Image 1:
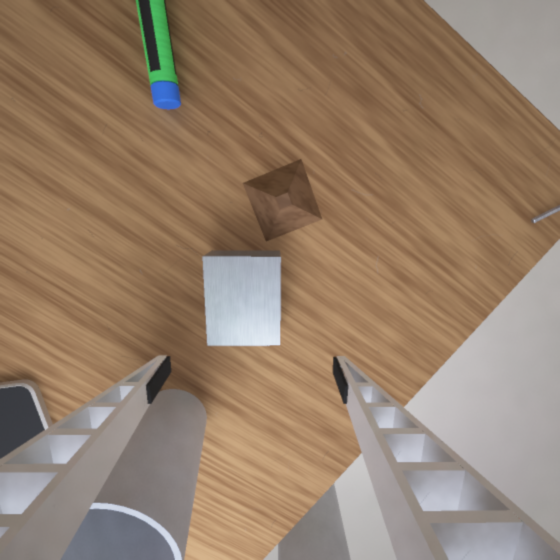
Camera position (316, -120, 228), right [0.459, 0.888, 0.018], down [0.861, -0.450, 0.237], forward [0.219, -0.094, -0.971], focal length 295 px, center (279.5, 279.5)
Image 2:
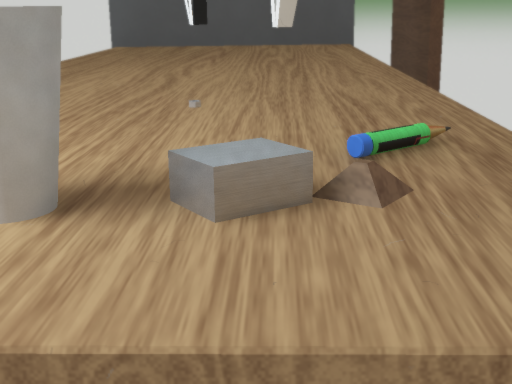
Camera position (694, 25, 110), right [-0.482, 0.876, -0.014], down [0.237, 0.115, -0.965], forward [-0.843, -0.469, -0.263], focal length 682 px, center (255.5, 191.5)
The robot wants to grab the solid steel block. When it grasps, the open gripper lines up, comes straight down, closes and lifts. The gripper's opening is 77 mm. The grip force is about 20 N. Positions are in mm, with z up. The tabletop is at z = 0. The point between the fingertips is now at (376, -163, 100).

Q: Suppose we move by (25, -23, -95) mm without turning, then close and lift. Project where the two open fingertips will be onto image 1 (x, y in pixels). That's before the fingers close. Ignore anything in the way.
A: (203, 340) and (297, 341)

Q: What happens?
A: The fingers miss it, and close on air.

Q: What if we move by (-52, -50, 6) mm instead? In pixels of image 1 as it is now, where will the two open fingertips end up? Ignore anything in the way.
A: (3, 324) and (182, 325)

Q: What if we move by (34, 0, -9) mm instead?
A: (211, 406) and (356, 406)

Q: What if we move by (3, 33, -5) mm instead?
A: (235, 335) and (394, 336)

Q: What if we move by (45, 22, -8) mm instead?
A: (256, 406) and (402, 406)

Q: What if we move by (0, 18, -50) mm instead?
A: (222, 311) and (343, 312)

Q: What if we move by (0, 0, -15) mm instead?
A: (180, 349) and (327, 349)

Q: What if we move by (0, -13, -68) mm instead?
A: (187, 322) and (297, 322)
